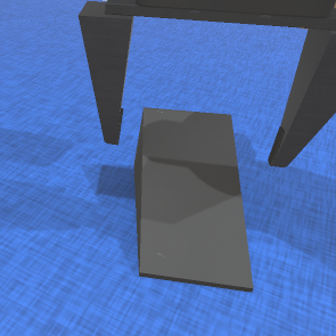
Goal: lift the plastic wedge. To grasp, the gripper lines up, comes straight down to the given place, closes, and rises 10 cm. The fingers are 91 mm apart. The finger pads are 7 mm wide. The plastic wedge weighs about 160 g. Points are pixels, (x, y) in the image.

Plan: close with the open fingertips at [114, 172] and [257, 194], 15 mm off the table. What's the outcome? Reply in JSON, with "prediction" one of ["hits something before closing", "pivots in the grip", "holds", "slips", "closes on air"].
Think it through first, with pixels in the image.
Way in: clear.
The fingers overlap it by 20 mm from their tips.
Width at the pads: 59 mm
Once gripped, the pads press on it about 5° from head-on.
Weight: about 160 g
Center of mass: [184, 181], 1 mm horizontally from the middle of where it's gripped
The pads can hold that.
Answer: {"prediction": "holds"}
